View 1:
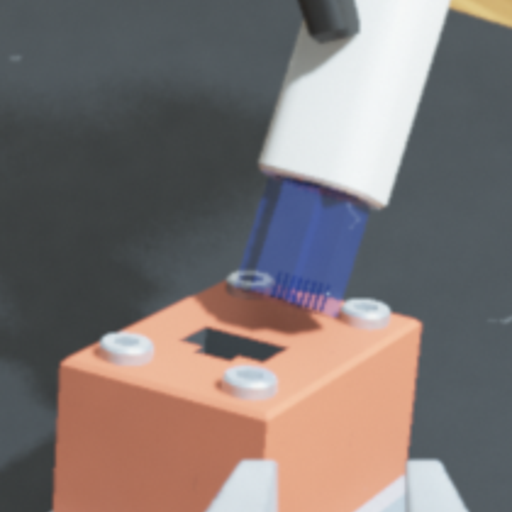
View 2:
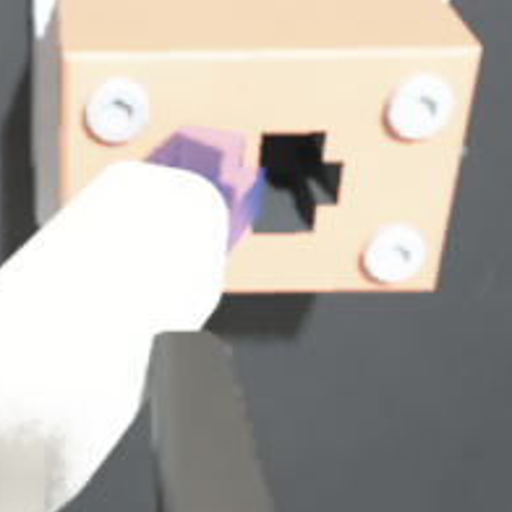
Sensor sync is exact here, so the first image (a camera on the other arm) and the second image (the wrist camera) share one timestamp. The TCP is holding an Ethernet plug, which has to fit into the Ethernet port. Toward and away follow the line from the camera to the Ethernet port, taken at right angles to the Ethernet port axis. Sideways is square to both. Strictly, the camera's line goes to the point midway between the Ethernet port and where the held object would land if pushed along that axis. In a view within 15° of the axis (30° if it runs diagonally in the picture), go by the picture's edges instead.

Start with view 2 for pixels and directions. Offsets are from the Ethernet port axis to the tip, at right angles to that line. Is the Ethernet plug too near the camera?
Yes
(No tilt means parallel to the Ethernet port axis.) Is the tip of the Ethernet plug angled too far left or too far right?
Too far right
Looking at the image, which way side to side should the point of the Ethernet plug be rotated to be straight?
Left
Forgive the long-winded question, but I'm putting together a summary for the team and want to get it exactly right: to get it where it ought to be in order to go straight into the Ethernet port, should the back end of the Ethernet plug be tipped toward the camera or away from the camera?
Away
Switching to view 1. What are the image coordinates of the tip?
(284, 304)
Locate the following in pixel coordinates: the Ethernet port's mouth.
(234, 344)
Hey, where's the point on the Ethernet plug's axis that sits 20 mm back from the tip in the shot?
(332, 151)
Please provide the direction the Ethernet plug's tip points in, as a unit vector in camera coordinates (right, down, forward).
[-0.29, 0.95, -0.06]
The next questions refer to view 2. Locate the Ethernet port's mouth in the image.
(287, 184)
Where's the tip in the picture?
(210, 180)
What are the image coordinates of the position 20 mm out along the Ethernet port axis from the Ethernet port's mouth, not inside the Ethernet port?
(321, 279)
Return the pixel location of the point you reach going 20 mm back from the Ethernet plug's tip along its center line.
(137, 264)
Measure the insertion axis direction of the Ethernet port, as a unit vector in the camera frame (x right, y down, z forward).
[0.02, -0.59, 0.81]
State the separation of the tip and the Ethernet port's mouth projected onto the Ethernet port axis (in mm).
3.4 mm
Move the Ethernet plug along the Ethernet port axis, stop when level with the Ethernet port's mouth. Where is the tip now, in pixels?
(207, 166)
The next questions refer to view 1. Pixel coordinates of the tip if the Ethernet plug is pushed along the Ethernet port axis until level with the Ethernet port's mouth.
(282, 329)
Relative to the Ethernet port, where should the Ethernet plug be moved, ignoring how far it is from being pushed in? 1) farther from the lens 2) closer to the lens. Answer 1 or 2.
2
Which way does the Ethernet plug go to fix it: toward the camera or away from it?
Toward the camera, 6.7 mm.
